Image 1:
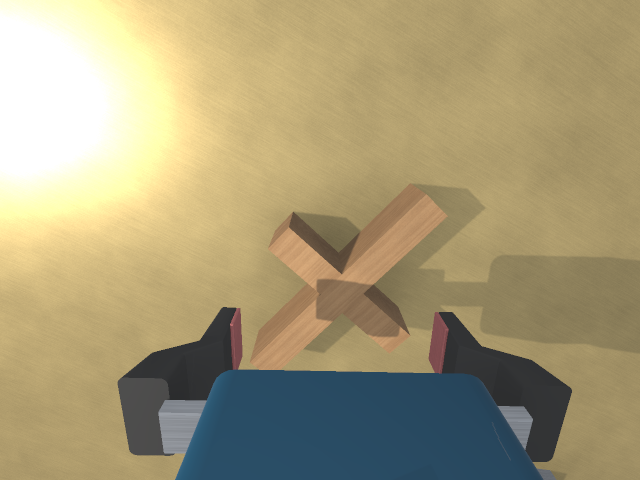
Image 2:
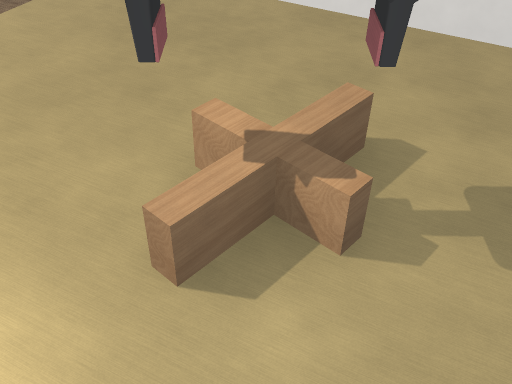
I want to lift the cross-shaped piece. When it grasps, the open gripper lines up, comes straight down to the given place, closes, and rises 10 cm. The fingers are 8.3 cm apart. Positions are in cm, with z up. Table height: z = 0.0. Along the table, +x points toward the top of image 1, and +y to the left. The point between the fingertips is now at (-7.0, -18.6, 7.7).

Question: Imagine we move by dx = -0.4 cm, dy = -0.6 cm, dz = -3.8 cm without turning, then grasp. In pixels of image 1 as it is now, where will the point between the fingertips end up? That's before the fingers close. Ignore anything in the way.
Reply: (344, 301)

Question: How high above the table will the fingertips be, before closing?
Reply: 3.8 cm

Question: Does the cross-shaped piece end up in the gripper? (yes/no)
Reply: no

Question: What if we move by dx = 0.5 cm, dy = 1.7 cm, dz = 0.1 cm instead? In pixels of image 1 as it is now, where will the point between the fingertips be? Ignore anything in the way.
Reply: (298, 323)

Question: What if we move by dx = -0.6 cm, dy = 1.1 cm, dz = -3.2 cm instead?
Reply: (312, 310)
